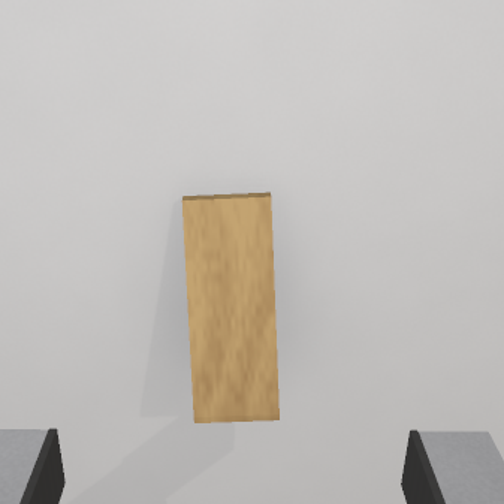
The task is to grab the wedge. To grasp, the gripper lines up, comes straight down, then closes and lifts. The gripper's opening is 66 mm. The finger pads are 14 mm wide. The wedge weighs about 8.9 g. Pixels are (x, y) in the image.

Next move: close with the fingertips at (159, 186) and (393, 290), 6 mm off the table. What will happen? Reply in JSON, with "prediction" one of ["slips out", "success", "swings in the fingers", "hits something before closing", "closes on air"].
{"prediction": "slips out"}
